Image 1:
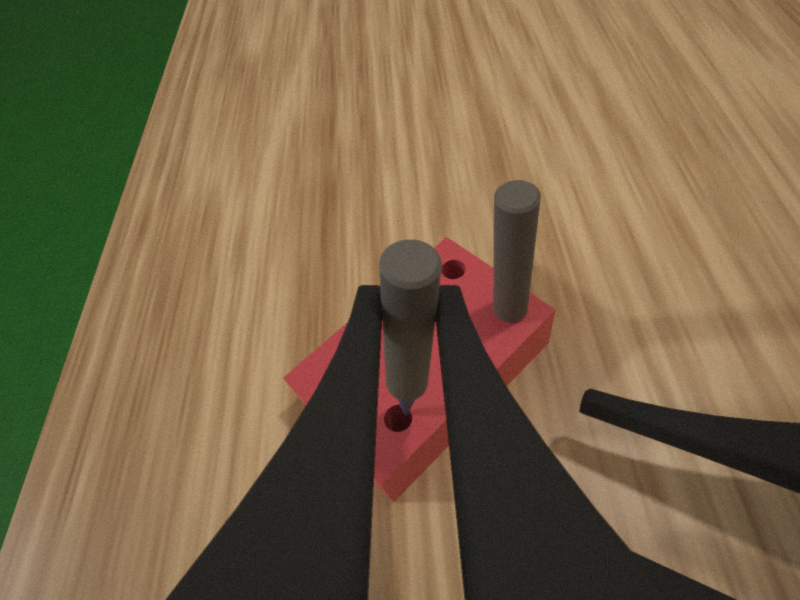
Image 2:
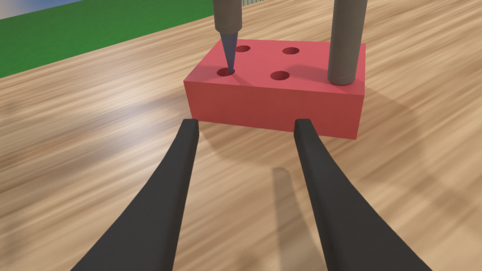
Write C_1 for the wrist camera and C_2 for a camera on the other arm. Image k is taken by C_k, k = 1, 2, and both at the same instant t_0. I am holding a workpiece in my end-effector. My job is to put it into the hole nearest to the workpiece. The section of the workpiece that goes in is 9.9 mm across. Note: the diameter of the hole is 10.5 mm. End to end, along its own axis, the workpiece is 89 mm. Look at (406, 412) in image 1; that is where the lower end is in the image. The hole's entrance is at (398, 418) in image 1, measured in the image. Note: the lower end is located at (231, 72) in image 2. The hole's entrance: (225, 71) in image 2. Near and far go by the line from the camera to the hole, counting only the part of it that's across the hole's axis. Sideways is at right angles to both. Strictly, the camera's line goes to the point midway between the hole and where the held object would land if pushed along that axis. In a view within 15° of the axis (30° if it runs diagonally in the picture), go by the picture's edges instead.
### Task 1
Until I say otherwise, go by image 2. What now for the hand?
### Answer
Swing the workpiece's top 3° left and 8° to the far side, pivoting on its lower end. Shift the workpiece 3.0 mm left and 1.9 mm to the far side. Then guide it straight in.
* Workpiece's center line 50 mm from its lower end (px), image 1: (407, 347)
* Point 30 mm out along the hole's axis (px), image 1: (383, 384)
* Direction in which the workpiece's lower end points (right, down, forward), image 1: [0.00, 0.53, 0.85]
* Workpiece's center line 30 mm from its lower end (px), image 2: (228, 21)
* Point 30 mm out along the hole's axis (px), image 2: (218, 18)
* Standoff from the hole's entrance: 0.3 mm
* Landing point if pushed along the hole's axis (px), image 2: (231, 72)
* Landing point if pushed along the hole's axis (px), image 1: (406, 412)
